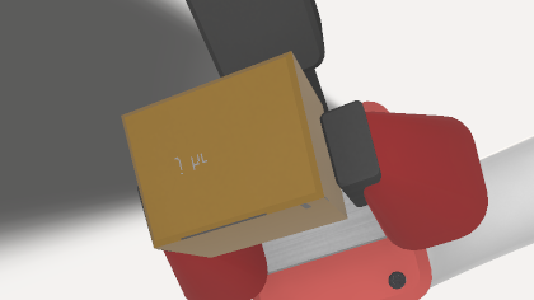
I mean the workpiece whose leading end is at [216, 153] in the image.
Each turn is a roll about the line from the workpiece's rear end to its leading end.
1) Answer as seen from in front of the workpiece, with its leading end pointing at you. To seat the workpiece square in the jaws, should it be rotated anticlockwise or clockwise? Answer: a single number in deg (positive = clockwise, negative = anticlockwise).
-2
